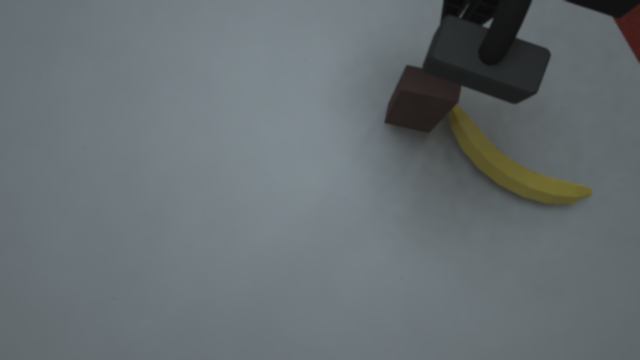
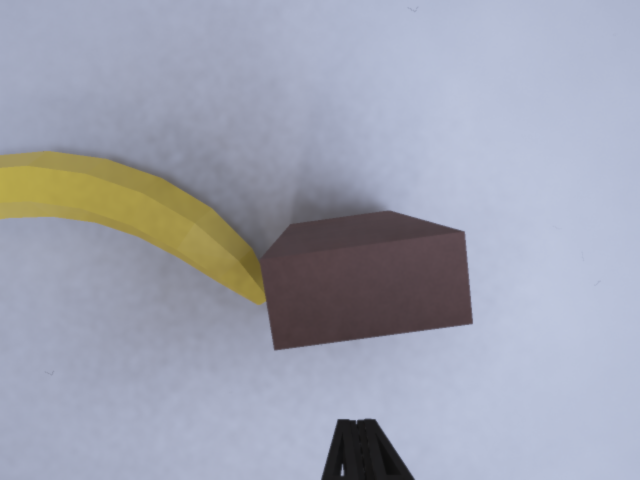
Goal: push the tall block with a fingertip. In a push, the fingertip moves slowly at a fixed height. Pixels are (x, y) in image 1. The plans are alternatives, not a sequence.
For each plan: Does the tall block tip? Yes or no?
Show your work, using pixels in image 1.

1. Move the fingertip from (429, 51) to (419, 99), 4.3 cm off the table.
Center of mass: (419, 102)
The push is 4.3 cm up, and the edge of the base is 1.1 cm past the center of mass.
Tipping takes table friction over about 0.3, and most tables have more.
Answer: Yes

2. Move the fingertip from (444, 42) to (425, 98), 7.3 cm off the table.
Center of mass: (419, 102)
The push is 7.3 cm up, and the edge of the base is 1.1 cm past the center of mass.
Tipping takes table friction over about 0.2, and most tables have more.
Answer: Yes
